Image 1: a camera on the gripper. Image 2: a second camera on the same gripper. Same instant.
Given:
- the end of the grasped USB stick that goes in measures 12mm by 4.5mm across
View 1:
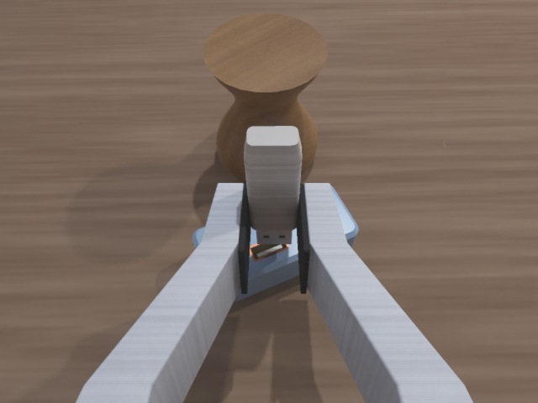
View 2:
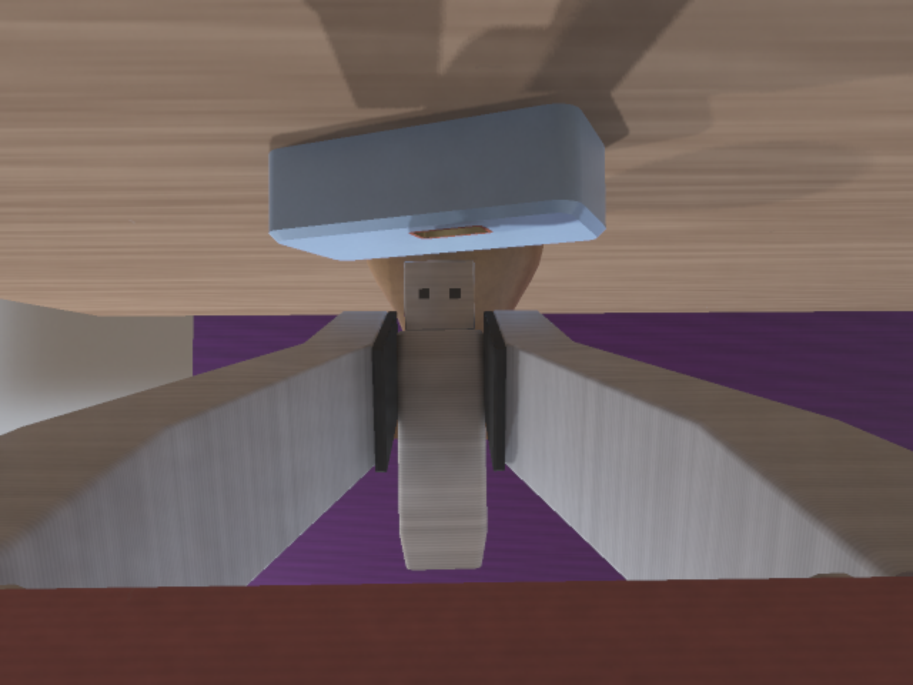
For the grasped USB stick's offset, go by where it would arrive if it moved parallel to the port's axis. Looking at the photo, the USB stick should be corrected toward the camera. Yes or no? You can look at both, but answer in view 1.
Yes
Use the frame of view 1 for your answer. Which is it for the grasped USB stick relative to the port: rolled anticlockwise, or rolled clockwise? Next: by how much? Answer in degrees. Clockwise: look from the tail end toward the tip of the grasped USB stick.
24.0° clockwise
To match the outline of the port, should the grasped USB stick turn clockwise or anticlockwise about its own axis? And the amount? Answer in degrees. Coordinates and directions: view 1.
24.0° anticlockwise
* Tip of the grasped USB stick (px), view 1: x=274, y=239
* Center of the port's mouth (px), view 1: x=268, y=247
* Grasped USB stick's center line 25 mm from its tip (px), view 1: x=273, y=198
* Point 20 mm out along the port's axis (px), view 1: x=268, y=219
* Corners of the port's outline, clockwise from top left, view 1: x=249, y=248, x=281, y=235, x=287, y=247, x=255, y=259
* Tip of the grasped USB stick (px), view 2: x=439, y=262
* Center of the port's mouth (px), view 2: x=450, y=232
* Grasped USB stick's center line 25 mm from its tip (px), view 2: x=441, y=406
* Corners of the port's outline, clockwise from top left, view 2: x=412, y=232, x=478, y=226, x=489, y=232, x=424, y=238
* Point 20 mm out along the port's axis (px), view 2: x=451, y=347
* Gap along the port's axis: 5.1 mm
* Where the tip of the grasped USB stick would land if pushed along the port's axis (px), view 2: x=438, y=233
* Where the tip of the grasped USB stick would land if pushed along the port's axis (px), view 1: x=274, y=245
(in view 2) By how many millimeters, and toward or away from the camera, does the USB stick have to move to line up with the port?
0.8 mm toward the camera.
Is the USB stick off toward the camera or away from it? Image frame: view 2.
away
